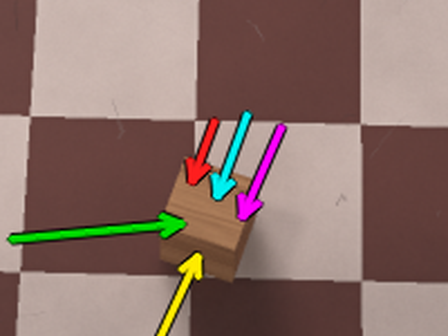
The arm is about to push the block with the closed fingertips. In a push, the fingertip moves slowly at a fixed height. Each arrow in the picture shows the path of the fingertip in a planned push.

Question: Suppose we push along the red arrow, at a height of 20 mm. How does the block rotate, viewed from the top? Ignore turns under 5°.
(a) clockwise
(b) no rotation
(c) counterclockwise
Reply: c
